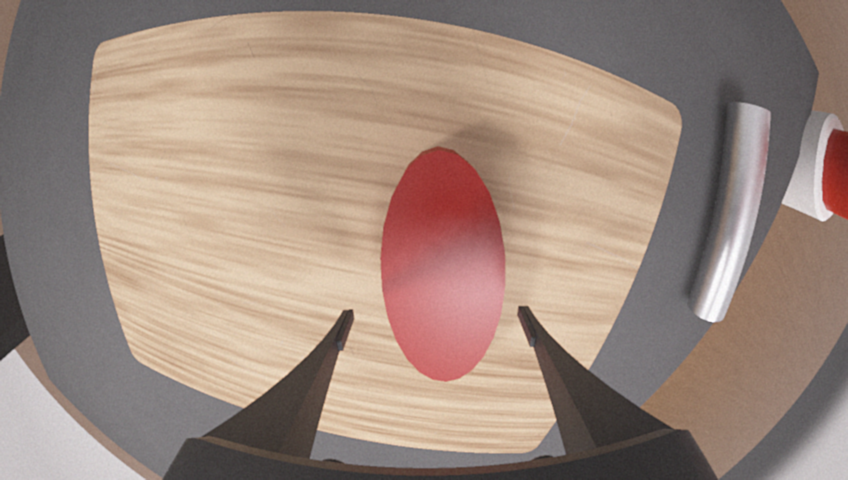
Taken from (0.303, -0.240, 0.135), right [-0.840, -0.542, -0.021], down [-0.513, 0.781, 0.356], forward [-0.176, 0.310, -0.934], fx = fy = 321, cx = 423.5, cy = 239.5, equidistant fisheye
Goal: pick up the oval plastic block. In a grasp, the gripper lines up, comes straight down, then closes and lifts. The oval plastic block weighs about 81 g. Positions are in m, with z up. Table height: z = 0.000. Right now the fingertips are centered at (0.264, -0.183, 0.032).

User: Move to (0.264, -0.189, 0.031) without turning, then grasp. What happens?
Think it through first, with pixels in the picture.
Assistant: Open fingertips: (360, 301) and (524, 297)
Their height above the table: 0.031 m
Way in: clear.
Between the pads: nothing. They close 0.010 m short of it.
Answer: The fingers miss it, and close on air.
